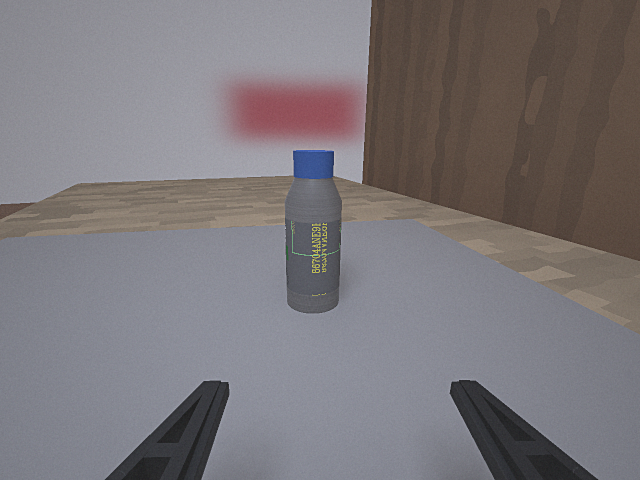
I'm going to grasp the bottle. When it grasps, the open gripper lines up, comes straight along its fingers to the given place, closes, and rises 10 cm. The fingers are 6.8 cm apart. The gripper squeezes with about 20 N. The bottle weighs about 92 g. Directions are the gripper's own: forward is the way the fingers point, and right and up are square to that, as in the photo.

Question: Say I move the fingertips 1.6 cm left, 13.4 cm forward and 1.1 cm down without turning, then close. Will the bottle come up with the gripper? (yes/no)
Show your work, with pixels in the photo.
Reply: Open fingertips: (256, 259) and (350, 259)
Their height above the table: 4.0 cm
Way in: clear.
The fingers overlap it by 0.8 cm from their tips.
They meet a corner or a slope.
That's too steep for friction to hold.
Answer: no

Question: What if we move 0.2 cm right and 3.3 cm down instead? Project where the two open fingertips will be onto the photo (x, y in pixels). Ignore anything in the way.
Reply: (243, 464) and (443, 463)

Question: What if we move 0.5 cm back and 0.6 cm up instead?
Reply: (223, 383) and (458, 382)

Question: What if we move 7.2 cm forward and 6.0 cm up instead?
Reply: (259, 165) and (405, 166)

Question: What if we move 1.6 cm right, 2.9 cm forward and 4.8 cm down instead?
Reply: (291, 426) and (444, 425)

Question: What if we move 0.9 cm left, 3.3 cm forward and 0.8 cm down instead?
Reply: (229, 343) and (393, 343)

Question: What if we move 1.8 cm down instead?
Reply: (233, 432) and (442, 431)
